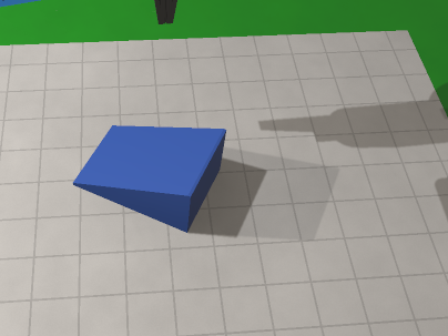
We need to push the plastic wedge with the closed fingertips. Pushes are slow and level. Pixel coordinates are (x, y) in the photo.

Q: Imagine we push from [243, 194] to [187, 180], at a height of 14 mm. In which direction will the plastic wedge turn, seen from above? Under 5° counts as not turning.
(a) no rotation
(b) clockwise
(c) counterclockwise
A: a
